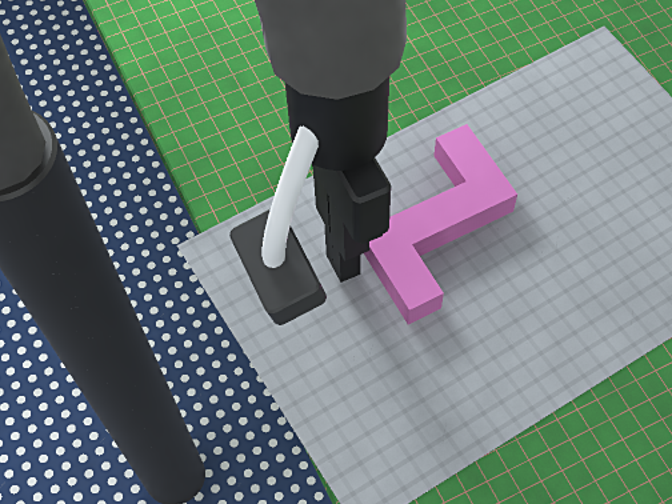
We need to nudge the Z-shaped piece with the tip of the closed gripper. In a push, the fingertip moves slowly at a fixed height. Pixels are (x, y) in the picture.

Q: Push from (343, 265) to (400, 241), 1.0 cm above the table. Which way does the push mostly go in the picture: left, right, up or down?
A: right

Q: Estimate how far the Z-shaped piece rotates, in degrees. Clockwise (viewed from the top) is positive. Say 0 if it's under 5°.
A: 0
